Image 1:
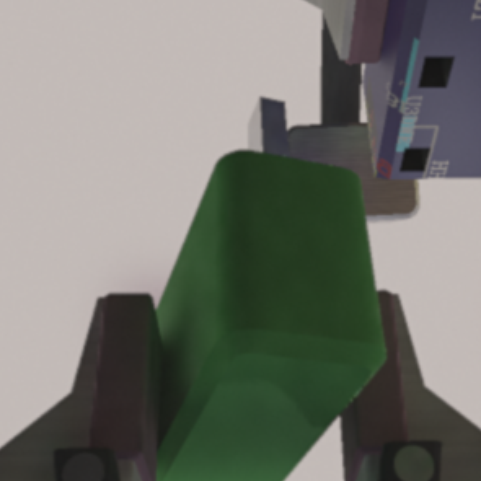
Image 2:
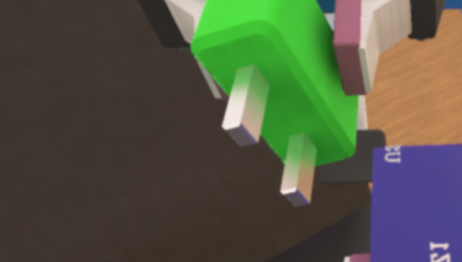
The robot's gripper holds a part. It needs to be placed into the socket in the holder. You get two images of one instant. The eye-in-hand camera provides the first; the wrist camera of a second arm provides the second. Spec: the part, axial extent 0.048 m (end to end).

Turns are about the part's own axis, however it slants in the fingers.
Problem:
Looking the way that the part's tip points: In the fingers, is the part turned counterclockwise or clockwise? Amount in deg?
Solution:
clockwise, 17 degrees
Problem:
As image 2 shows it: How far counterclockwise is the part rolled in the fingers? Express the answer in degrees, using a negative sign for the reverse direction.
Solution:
17
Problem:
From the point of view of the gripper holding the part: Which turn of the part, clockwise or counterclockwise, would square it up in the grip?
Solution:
counterclockwise
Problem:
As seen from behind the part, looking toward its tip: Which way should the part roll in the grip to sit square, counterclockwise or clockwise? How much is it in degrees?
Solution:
counterclockwise, 17 degrees
